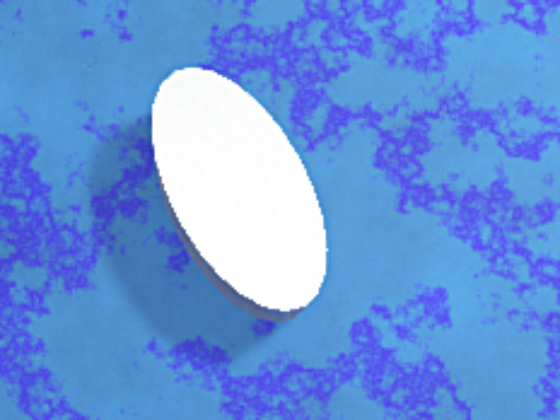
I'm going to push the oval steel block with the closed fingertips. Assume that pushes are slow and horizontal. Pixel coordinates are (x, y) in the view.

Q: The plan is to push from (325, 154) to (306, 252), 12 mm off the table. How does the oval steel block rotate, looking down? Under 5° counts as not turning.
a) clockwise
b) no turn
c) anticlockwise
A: a
